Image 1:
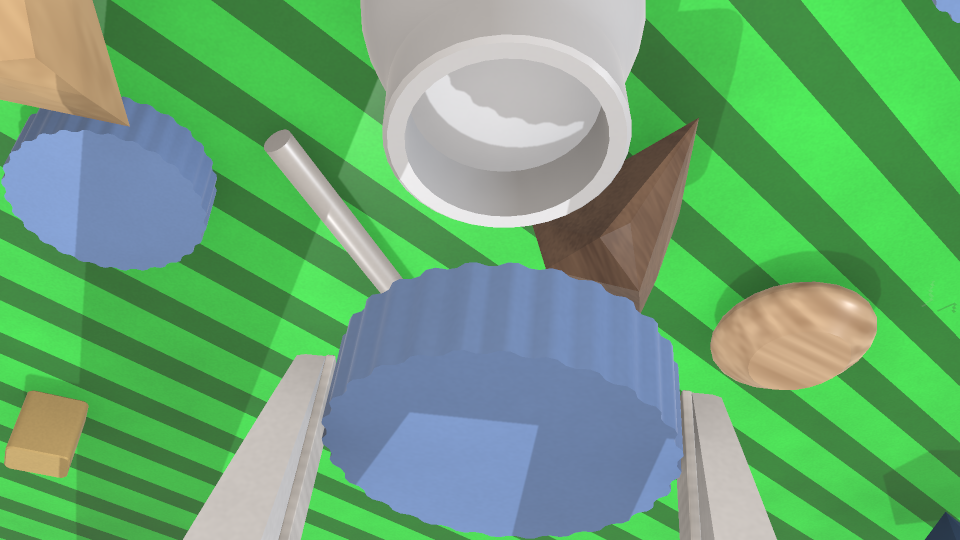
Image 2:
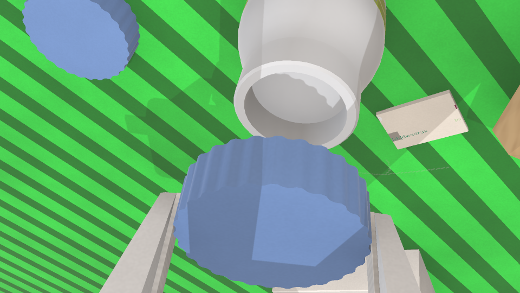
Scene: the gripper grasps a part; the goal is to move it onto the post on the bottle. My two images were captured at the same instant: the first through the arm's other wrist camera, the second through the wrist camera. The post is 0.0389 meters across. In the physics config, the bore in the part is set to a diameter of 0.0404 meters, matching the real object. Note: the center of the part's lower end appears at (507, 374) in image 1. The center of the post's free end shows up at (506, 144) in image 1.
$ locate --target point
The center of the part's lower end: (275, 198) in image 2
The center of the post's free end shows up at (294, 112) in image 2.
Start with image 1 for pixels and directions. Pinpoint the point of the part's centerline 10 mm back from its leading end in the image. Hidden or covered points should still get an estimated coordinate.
(501, 438)
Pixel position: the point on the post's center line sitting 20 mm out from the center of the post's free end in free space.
(509, 236)
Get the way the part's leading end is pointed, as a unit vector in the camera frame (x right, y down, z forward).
[0.10, -0.75, 0.66]
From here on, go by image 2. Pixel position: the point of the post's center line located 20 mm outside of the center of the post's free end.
(284, 162)
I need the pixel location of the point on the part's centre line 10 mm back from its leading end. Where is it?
(271, 233)
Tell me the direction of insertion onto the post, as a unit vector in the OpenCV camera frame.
[0.20, -0.74, 0.65]
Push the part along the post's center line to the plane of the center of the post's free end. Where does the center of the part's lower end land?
(297, 94)
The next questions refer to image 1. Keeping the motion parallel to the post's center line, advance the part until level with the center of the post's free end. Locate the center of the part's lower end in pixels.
(502, 181)
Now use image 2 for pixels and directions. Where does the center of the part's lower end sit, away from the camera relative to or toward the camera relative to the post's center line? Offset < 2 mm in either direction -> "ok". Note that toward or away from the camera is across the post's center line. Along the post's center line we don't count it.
Toward
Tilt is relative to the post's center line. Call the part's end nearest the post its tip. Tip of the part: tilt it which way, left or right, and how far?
5.6° to the right
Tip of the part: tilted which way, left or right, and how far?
5.6° to the left
